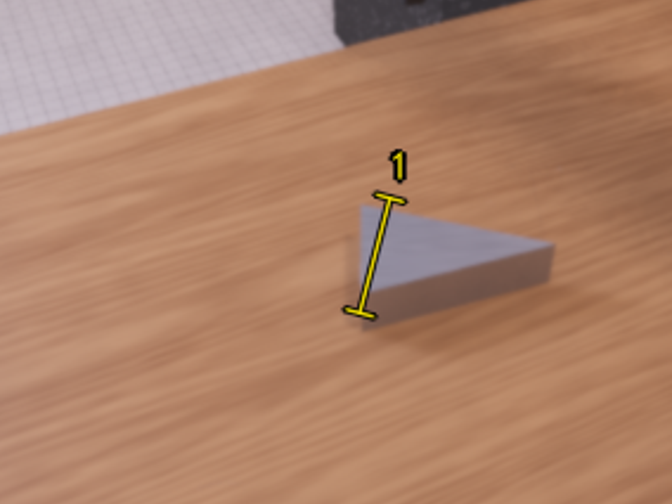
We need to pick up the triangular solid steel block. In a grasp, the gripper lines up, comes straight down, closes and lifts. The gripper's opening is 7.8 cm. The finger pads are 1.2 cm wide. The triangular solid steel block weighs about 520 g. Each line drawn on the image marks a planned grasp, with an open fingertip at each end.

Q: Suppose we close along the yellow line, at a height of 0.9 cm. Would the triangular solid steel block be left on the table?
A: Yes
